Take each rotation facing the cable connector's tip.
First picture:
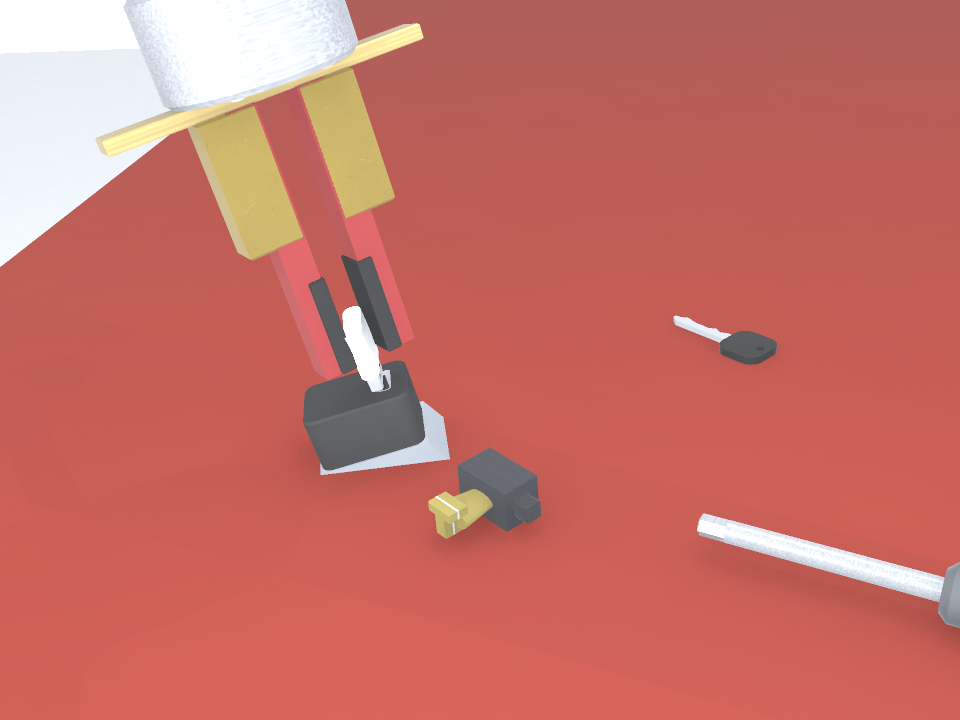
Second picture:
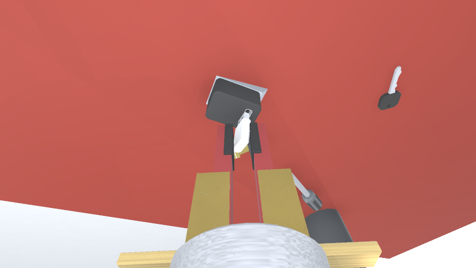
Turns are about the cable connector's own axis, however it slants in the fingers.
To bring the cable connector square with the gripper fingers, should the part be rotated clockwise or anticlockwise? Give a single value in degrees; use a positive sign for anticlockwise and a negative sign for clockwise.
-27
